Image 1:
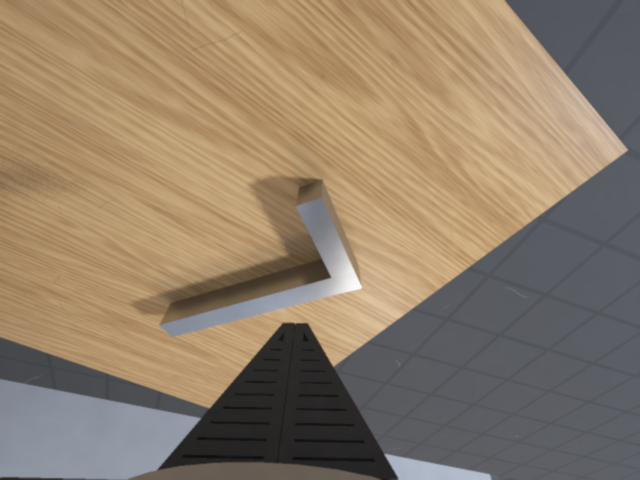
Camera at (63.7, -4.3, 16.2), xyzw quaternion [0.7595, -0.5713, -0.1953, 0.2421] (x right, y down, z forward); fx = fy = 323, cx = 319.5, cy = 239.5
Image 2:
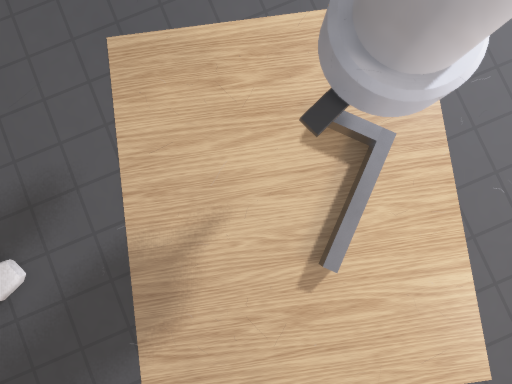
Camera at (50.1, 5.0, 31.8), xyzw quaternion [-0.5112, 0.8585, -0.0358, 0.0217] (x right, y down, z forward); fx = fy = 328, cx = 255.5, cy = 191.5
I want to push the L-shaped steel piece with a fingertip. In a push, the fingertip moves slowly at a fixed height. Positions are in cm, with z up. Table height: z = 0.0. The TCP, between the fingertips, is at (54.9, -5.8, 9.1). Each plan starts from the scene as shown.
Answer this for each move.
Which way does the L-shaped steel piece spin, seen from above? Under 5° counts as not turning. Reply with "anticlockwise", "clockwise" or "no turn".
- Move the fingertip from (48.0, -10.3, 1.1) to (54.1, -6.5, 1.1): anticlockwise
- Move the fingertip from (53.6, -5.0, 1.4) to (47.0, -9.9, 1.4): clockwise
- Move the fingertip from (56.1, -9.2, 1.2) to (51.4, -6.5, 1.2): no turn
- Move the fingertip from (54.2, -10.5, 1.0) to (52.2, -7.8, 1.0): no turn
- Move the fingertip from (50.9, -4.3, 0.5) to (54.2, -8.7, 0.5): clockwise
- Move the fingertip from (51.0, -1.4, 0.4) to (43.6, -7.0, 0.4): anticlockwise
